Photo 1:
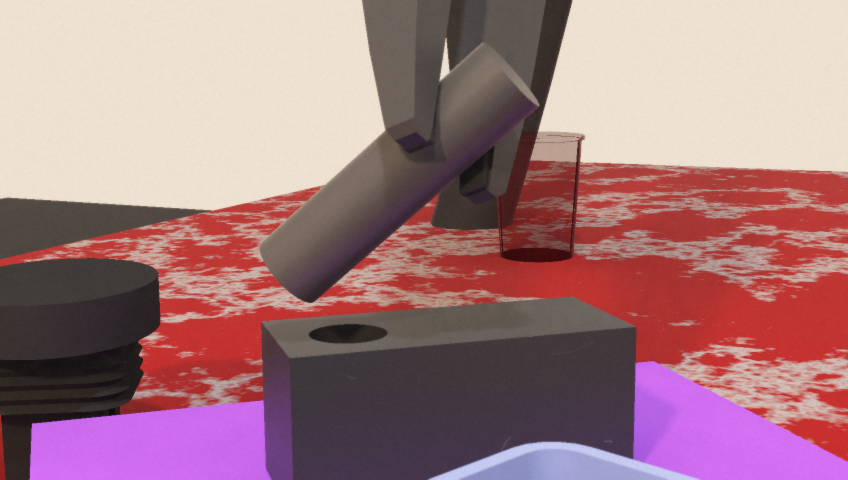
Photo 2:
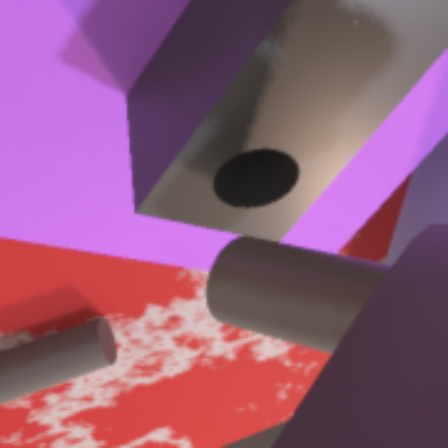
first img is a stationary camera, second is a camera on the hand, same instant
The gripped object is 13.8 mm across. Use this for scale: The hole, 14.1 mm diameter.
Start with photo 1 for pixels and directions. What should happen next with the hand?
Tilt the gripped object's rear end 46 deg to the left and 18 deg further from the camera, pivoting on its tip. Move the gripped object 10.2 mm to the right and 2.8 mm further from the camera. Then push it straight in.
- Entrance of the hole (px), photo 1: [348, 333]
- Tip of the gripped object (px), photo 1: [288, 271]
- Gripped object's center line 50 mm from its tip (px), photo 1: [505, 79]
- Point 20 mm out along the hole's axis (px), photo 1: [346, 222]
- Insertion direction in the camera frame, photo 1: [0.01, 0.98, 0.17]
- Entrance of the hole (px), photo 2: [257, 179]
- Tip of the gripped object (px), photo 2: [237, 279]
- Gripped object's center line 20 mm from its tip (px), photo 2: [342, 304]
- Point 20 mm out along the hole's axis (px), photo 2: [280, 279]
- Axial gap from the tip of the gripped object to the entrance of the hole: 12.1 mm
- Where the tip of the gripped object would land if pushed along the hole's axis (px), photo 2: [226, 221]
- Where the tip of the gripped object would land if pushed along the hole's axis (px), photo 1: [290, 339]
